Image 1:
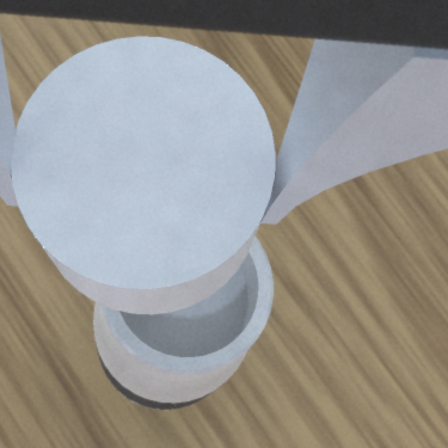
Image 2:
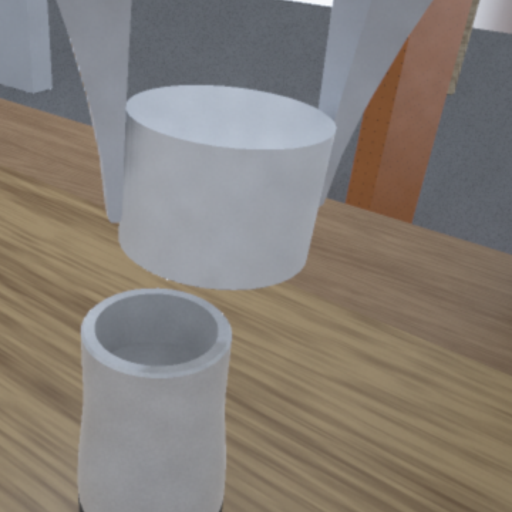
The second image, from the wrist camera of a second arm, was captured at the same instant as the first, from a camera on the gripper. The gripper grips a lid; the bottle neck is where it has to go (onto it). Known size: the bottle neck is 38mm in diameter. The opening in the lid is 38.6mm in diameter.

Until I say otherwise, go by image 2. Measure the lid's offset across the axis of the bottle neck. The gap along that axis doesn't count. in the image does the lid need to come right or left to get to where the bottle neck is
left
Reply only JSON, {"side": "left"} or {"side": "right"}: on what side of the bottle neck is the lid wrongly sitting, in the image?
{"side": "right"}
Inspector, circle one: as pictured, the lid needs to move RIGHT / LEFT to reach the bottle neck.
Left
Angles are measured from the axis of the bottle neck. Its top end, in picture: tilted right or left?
right
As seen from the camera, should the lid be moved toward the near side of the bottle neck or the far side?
far
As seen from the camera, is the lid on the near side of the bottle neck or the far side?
near
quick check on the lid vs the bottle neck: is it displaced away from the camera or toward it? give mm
toward the camera, 6.2 mm
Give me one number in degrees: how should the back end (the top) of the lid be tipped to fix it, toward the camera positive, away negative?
+2°
